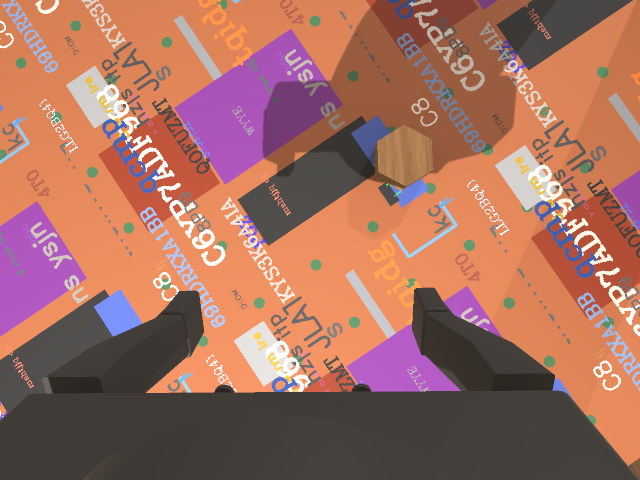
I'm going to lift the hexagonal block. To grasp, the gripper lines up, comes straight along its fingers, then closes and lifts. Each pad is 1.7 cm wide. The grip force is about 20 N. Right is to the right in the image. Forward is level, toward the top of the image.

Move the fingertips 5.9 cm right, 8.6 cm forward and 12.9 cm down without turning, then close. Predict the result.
It's held firmly, and lifts cleanly.

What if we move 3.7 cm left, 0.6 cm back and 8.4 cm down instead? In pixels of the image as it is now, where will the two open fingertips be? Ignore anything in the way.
[186, 299] and [322, 298]

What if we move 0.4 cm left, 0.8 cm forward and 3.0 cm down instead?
[215, 285] and [391, 282]
